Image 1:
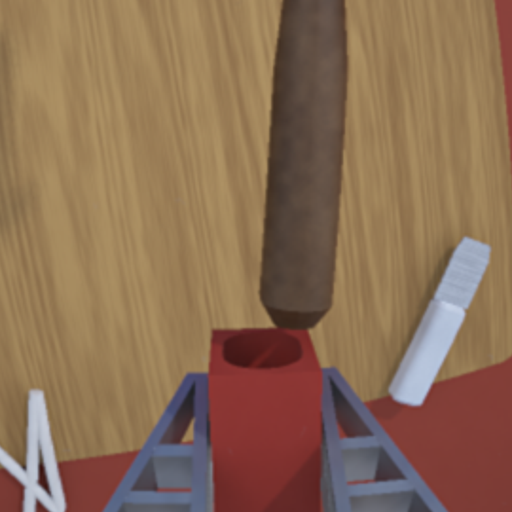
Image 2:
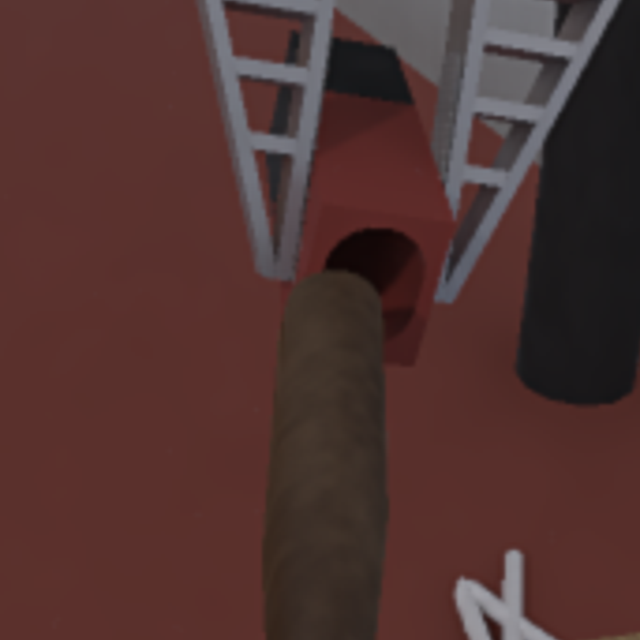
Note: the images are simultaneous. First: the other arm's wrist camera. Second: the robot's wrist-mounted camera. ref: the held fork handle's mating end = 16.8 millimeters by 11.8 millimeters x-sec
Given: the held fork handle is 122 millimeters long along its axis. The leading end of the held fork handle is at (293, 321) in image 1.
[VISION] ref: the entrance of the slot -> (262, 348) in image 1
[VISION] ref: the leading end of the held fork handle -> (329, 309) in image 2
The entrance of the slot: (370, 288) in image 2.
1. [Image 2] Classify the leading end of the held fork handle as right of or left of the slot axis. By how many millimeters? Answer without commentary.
left, 5.5 mm

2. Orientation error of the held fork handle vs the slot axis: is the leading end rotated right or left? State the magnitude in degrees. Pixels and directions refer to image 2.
right, 6°

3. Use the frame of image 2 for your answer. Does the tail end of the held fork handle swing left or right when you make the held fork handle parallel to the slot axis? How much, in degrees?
right, 6°
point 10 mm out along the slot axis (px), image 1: (260, 292)
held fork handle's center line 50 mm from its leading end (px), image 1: (312, 21)
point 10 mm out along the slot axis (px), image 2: (379, 331)
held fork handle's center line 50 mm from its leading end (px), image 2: (322, 595)
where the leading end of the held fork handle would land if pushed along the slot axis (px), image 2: (327, 291)
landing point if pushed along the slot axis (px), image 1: (293, 344)

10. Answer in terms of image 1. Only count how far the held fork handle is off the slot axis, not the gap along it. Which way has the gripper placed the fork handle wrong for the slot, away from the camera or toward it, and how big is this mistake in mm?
Away from the camera, 1.6 mm.

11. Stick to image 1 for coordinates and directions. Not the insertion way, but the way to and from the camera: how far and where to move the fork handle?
1.6 mm closer to the camera
